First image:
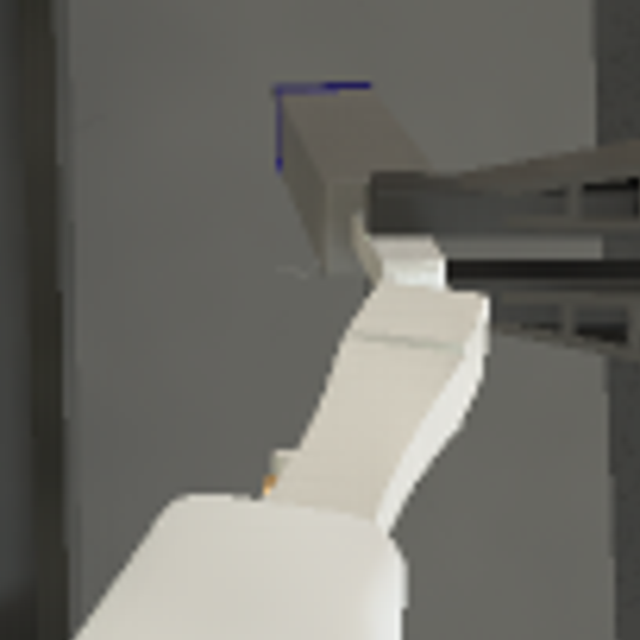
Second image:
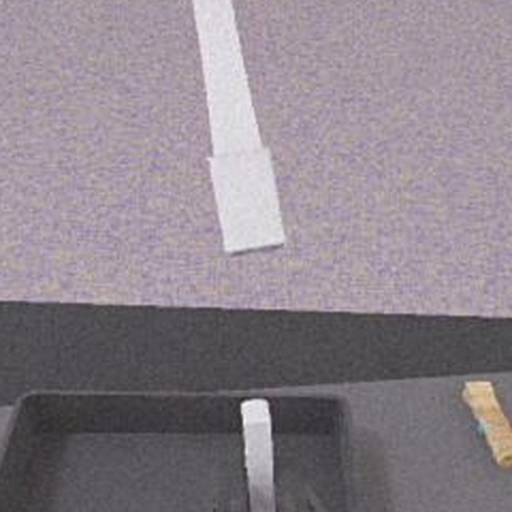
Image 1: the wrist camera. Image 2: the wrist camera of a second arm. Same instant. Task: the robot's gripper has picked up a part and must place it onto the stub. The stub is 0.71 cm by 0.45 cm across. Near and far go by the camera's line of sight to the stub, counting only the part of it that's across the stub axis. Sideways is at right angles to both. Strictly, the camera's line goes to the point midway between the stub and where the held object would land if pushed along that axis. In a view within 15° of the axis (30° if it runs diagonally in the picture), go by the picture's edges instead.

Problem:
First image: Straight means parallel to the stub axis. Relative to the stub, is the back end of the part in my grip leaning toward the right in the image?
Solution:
No

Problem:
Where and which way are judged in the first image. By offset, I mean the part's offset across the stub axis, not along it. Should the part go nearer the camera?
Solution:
No

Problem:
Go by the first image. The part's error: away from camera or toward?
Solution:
Toward the camera.

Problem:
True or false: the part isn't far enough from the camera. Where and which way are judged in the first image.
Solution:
True

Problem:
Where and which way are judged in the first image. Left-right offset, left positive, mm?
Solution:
1.0 mm

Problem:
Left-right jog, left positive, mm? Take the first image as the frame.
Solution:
-1.0 mm

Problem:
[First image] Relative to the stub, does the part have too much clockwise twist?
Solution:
Yes.
